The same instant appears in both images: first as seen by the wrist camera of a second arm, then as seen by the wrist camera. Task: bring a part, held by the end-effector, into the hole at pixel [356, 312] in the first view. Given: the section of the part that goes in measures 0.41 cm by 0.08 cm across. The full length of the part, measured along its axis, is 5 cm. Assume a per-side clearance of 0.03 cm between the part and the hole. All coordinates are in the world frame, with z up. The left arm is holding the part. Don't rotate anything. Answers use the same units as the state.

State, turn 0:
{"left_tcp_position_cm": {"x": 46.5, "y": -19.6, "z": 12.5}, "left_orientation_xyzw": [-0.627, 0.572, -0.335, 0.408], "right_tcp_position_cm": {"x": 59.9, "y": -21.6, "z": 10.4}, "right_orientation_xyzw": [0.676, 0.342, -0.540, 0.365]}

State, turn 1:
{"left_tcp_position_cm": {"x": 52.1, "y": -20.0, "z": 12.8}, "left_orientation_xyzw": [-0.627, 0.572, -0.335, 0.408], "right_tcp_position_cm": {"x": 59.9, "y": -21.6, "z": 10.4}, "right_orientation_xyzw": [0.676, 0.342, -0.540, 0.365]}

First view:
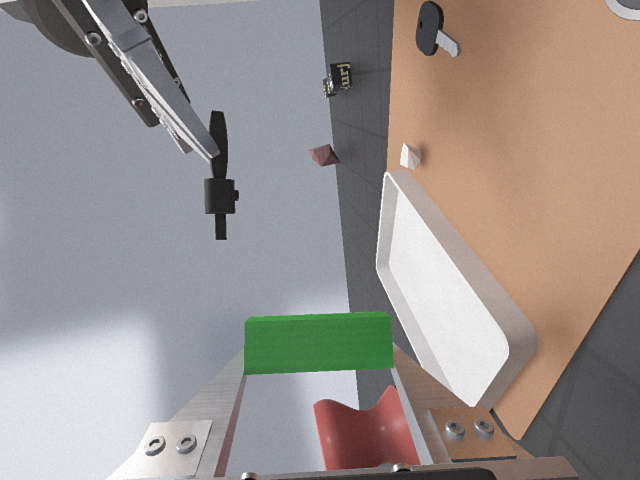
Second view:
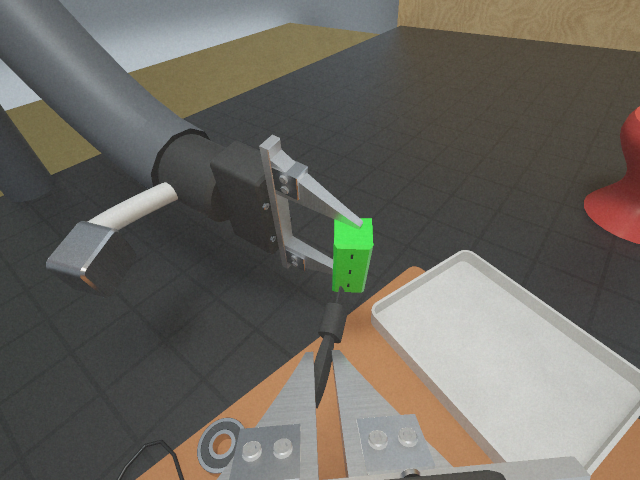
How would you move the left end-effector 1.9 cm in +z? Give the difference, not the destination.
{"x": 0.0, "y": 0.0, "z": 1.9}
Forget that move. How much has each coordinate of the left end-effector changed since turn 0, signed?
{"x": 5.6, "y": -0.4, "z": 0.3}
